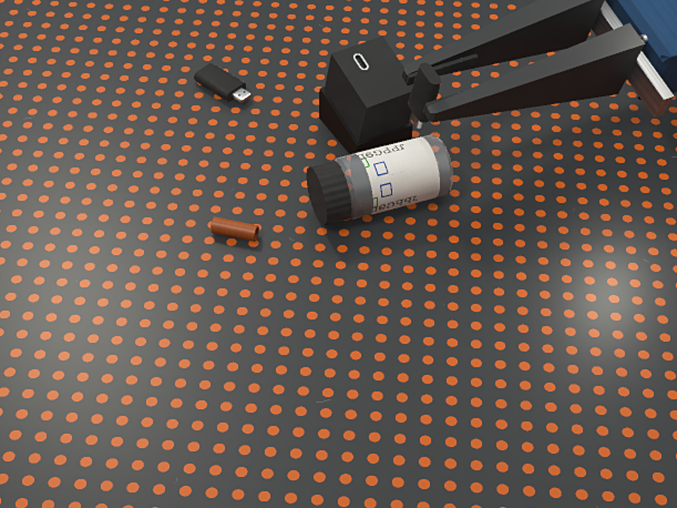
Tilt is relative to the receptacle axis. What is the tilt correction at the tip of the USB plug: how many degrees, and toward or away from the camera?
7° away from the camera
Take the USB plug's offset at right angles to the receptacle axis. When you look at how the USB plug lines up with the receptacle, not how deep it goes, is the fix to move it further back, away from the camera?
Yes
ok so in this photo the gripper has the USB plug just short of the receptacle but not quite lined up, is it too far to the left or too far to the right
too far to the right
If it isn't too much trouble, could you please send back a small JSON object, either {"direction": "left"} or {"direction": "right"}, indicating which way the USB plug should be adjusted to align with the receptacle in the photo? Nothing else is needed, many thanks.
{"direction": "left"}
